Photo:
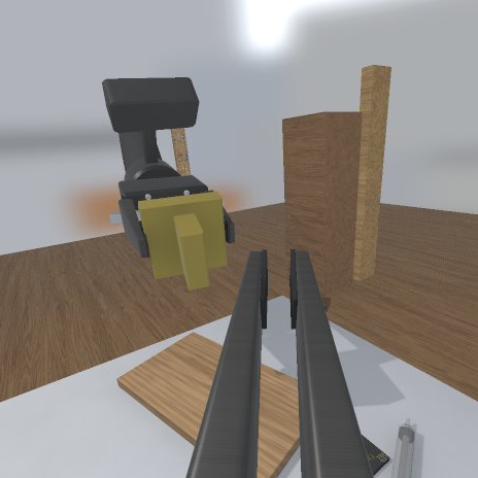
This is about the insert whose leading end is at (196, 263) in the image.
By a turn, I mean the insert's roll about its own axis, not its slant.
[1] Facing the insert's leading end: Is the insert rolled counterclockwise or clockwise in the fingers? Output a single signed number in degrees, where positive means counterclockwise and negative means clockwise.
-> 3
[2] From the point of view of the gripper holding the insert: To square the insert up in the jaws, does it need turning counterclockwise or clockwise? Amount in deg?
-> Counterclockwise, 3°
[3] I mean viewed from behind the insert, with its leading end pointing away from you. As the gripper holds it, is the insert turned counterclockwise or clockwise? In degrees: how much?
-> Clockwise, 3°
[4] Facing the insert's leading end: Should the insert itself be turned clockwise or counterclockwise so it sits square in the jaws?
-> Clockwise
